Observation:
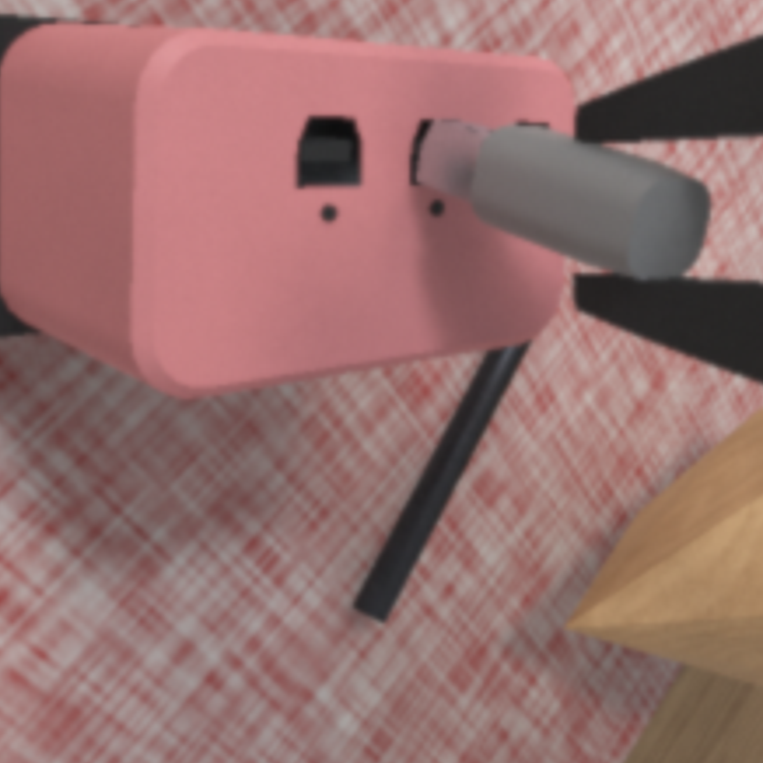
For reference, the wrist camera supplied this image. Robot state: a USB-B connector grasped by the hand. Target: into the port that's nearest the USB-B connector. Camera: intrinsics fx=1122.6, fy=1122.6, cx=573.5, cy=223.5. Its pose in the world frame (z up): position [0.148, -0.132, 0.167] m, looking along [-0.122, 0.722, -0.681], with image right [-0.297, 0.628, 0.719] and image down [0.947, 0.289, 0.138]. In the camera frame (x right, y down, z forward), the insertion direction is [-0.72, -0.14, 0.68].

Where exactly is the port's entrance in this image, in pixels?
[438, 152]
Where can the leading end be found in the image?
[446, 151]
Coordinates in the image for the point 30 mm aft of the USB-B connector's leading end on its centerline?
[635, 217]
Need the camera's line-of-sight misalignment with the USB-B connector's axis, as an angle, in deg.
41.0°
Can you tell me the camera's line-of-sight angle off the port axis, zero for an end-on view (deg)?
39.7°
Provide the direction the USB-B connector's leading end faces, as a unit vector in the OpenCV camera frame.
[-0.70, -0.26, 0.66]
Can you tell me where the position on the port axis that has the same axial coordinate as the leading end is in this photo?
[451, 153]
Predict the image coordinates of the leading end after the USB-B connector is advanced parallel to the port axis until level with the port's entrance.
[434, 149]
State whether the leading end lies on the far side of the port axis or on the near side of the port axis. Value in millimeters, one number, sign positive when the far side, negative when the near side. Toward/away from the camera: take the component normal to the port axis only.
-1
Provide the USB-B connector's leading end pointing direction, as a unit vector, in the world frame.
[-0.12, -0.04, -0.99]
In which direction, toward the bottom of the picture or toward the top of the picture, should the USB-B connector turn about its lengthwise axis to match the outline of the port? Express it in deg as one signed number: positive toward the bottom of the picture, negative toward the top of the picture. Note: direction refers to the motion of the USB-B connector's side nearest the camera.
+2.3
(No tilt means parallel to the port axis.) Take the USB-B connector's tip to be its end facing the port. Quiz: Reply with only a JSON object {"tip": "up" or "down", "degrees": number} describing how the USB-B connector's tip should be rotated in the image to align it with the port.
{"tip": "down", "degrees": 7.2}
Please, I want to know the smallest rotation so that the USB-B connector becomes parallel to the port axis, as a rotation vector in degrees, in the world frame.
[2, -7, 0]
